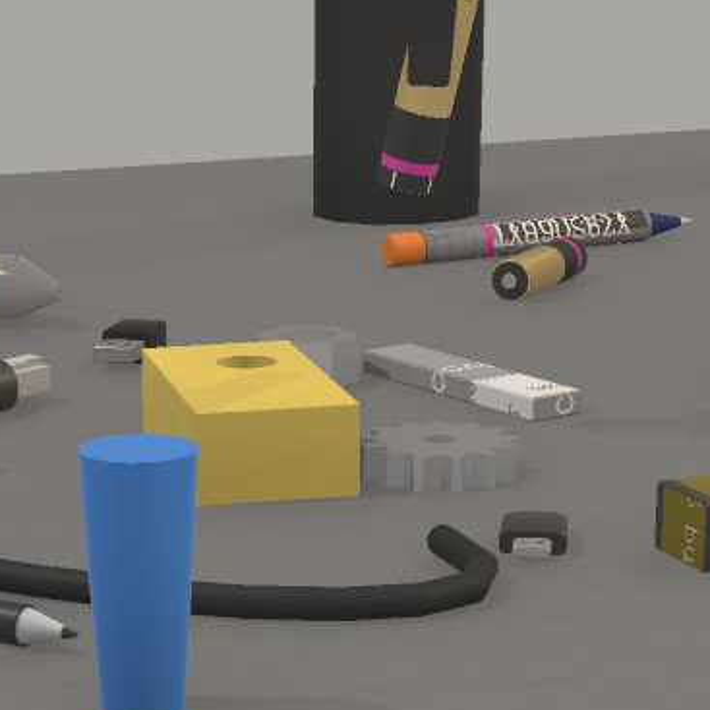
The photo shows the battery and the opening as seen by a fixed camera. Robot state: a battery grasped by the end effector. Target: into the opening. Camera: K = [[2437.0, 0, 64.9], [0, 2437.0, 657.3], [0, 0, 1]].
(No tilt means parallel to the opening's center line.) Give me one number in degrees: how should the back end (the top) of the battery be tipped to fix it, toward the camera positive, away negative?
-5.8°

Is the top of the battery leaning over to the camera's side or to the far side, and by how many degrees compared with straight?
To the camera's side, 5.8 degrees.

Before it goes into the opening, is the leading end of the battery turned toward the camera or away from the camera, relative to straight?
away

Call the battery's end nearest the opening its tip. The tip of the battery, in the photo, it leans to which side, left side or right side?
left

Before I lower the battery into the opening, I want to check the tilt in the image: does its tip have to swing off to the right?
Yes

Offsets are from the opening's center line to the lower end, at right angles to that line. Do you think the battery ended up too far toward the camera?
No

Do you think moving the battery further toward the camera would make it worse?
No

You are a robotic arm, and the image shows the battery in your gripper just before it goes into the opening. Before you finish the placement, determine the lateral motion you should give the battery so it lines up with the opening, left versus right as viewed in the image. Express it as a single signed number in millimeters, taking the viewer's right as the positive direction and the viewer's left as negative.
-39.6 mm

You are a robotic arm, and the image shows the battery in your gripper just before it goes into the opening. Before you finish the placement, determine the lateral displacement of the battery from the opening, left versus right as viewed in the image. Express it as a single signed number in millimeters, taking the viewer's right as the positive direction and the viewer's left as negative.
+39.6 mm

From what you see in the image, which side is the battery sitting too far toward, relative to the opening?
The right
